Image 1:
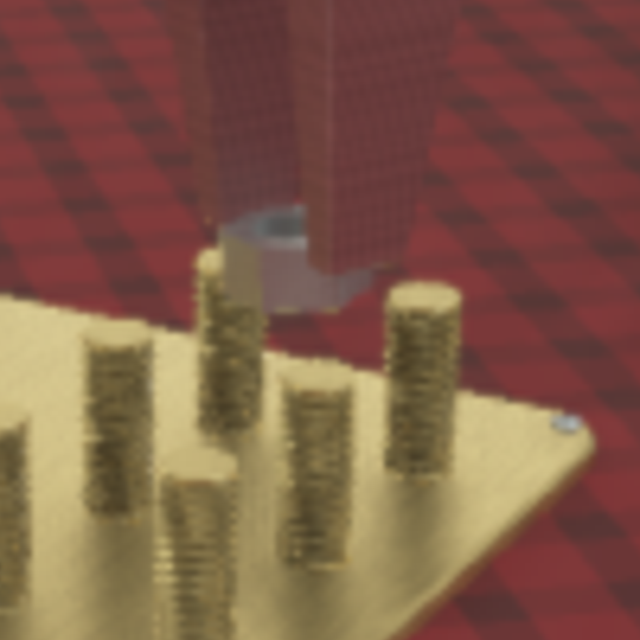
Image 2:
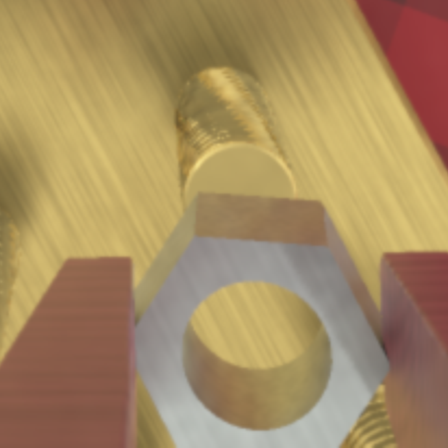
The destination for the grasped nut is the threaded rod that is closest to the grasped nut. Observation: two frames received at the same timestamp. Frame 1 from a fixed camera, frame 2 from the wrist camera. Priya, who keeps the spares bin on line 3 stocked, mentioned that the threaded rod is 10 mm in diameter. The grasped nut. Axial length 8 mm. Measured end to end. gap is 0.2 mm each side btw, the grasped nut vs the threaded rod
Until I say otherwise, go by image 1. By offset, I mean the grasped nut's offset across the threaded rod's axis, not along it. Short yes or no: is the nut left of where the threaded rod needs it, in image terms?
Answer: Yes
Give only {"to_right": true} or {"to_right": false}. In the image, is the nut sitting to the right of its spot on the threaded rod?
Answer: {"to_right": false}
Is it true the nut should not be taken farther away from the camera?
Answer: No
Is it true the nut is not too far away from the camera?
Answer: Yes
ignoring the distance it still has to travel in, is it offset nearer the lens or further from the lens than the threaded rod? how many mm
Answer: nearer the lens, 2.1 mm
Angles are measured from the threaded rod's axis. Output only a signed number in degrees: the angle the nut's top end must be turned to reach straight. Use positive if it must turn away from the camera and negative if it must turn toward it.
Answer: -2
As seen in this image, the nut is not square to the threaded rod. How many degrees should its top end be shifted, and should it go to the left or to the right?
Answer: 4 degrees, to the right
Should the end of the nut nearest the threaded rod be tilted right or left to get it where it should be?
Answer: left
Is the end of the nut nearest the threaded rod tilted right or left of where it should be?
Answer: right
